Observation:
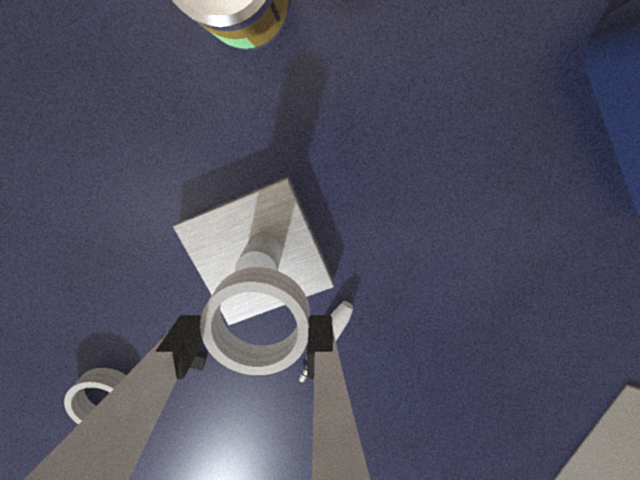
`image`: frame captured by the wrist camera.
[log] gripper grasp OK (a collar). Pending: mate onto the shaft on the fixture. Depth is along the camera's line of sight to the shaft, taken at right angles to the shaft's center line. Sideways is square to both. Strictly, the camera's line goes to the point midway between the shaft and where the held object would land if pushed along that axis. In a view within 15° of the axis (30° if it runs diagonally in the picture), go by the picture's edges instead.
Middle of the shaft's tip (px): (255, 270)
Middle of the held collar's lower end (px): (260, 311)
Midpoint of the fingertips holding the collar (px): (256, 326)
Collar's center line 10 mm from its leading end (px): (255, 329)
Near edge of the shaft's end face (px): (262, 252)
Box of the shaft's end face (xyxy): [235, 251, 276, 289]
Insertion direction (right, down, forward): [0.00, -0.33, 0.94]
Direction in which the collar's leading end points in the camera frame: [0.00, -0.33, 0.94]
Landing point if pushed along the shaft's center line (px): (268, 284)

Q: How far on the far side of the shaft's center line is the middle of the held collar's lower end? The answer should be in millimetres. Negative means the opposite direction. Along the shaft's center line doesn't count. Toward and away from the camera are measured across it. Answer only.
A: 3.8

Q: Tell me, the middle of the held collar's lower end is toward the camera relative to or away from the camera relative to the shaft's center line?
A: Away

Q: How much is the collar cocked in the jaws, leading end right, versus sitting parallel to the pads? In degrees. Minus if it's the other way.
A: 0
